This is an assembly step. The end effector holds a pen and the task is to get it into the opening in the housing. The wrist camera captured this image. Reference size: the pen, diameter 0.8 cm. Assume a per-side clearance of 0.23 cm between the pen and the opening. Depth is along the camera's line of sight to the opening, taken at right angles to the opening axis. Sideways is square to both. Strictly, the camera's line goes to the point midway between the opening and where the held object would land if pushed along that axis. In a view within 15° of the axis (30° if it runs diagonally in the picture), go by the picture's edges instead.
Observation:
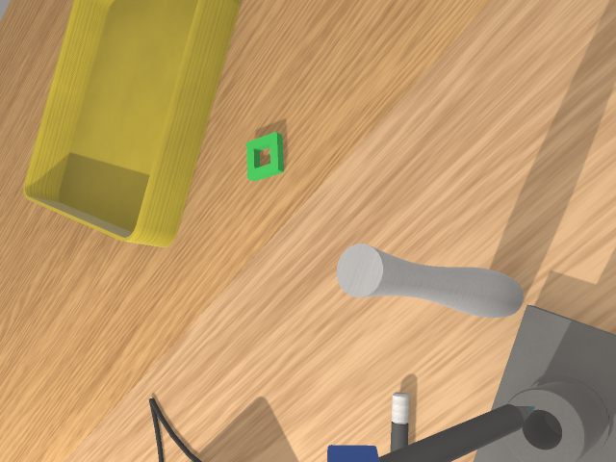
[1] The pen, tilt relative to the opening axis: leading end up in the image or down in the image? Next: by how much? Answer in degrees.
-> 0°

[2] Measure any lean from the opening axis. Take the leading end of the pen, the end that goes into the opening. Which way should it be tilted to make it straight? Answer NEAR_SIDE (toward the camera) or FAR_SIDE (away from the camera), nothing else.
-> FAR_SIDE

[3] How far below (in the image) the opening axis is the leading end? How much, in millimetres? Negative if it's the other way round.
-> -7

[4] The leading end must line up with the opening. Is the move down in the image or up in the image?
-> down

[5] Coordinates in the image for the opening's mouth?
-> (541, 429)

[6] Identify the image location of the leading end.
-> (533, 407)

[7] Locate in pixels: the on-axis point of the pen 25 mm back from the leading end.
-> (484, 429)

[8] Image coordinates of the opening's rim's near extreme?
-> (558, 421)

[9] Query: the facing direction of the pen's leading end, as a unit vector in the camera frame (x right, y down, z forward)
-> [0.82, -0.07, 0.57]

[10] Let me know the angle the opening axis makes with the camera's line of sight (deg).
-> 17

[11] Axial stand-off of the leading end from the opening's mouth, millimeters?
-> 10 mm

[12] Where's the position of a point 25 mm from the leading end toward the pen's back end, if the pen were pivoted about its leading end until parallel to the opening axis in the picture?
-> (510, 416)

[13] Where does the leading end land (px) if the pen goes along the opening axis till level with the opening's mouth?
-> (541, 404)
